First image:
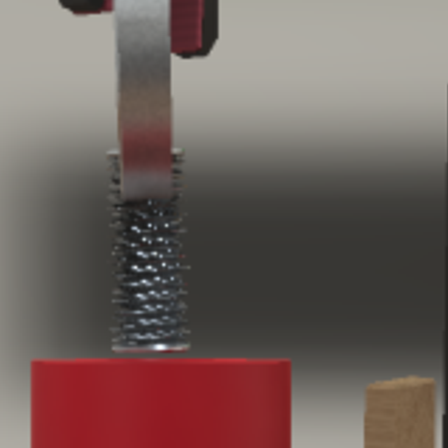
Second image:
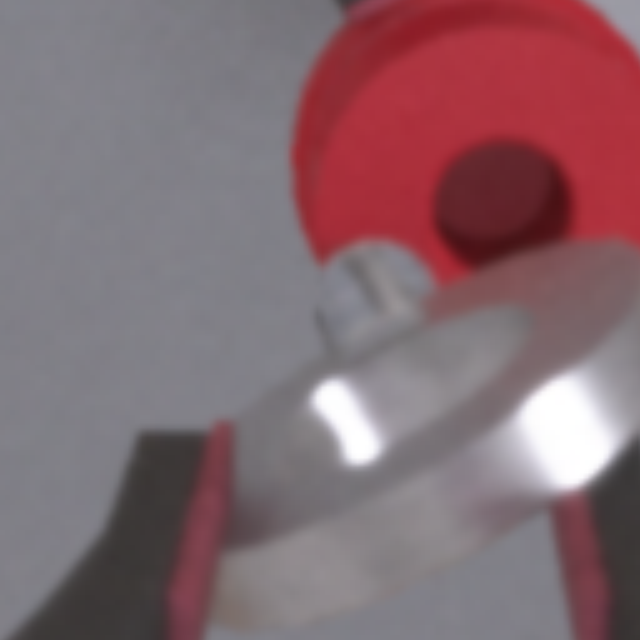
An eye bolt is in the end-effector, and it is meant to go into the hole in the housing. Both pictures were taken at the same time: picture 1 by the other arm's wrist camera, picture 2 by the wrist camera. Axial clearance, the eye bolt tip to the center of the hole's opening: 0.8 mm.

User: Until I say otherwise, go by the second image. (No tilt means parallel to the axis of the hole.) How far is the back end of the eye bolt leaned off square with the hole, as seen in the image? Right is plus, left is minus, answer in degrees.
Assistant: 3°
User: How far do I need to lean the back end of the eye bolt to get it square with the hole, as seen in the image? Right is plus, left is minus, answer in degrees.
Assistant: -3°
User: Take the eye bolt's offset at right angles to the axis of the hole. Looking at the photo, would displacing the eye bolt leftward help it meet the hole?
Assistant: No
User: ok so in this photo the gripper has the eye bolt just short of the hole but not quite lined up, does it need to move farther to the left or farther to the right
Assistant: farther to the right
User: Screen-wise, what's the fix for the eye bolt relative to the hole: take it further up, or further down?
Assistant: Take it further up on the screen.
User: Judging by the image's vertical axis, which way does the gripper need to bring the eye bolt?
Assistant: Up
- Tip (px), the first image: (151, 351)
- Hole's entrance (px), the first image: (161, 360)
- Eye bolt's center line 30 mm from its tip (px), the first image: (142, 38)
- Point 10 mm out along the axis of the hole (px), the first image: (161, 250)
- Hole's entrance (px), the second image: (501, 211)
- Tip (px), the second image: (374, 299)
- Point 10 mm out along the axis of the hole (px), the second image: (514, 244)
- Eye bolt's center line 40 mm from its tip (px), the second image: (439, 488)
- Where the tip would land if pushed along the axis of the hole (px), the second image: (374, 297)
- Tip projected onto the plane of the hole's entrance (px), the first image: (151, 358)
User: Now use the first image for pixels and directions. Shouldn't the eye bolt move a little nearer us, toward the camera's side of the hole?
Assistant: Yes
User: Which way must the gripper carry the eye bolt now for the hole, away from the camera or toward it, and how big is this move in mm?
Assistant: Toward the camera, 9.7 mm.
